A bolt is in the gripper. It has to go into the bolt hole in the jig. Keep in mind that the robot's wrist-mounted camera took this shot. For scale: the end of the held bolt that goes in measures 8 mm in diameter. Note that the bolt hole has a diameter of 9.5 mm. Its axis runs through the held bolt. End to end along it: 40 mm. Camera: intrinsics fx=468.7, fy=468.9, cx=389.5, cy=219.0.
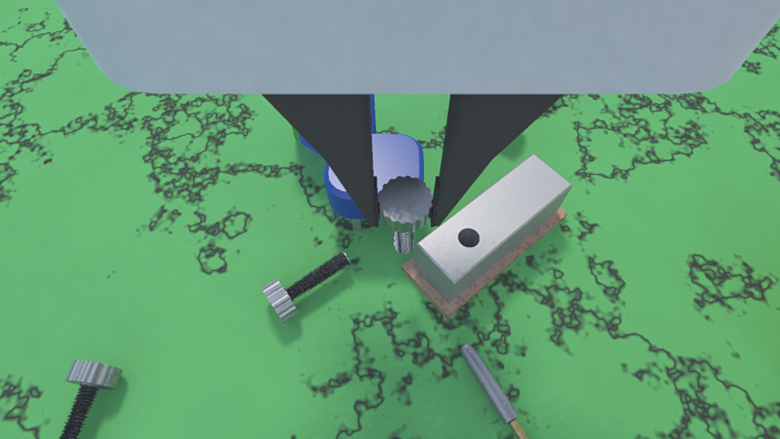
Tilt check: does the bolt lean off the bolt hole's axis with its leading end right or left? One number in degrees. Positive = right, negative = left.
0.1
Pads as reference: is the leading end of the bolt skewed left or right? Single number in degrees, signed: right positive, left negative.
0.9
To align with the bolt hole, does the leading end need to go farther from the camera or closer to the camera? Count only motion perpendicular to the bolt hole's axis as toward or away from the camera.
farther
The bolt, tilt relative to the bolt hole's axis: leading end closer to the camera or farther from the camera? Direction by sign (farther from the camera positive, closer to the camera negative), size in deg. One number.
2.0
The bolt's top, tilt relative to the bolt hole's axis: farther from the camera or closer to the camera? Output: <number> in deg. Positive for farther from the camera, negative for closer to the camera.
-2.0
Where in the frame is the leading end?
[404, 246]
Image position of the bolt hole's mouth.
[468, 237]
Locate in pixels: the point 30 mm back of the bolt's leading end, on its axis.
[405, 212]
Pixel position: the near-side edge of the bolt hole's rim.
[467, 247]
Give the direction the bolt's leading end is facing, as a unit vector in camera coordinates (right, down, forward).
[0.02, 0.46, 0.89]
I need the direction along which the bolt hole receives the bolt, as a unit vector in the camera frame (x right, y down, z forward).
[0.01, 0.49, 0.87]
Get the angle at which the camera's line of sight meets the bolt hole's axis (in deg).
28.6°
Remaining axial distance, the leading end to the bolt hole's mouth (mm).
3 mm
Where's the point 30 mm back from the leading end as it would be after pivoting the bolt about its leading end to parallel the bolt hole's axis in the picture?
[405, 209]
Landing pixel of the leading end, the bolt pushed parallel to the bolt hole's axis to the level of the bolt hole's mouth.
[403, 249]
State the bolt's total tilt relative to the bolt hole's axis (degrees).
2.0°
